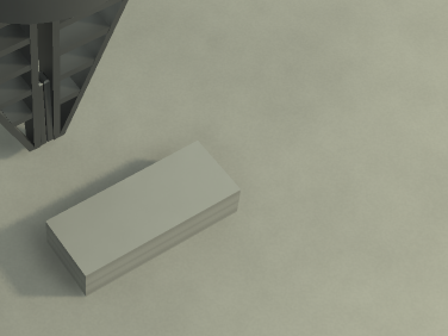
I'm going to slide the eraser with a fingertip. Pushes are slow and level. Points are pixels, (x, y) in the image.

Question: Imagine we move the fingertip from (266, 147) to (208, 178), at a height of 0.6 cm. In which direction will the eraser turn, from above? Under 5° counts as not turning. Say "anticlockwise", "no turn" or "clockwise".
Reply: no turn
